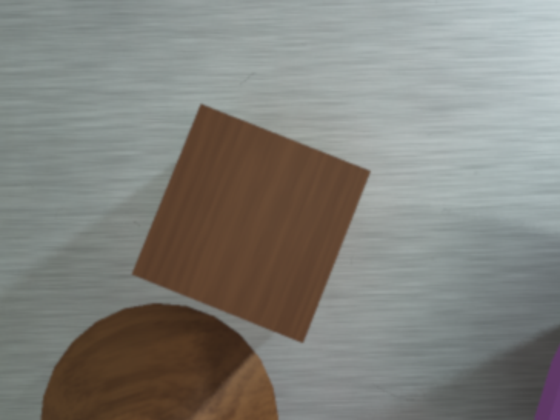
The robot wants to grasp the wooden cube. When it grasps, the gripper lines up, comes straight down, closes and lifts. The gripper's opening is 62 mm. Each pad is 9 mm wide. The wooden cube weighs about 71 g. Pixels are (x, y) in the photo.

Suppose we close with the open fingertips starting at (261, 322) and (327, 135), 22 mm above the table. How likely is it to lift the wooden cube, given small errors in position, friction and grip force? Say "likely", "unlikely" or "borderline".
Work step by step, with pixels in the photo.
Way in: clear.
The fingers overlap it by 28 mm from their tips.
Width at the pads: 49 mm
Once gripped, the pads press on it head-on.
Weight: about 71 g
Center of mass: (259, 217), 11 mm horizontally from the middle of where it's gripped
The pads can hold that.
Answer: likely
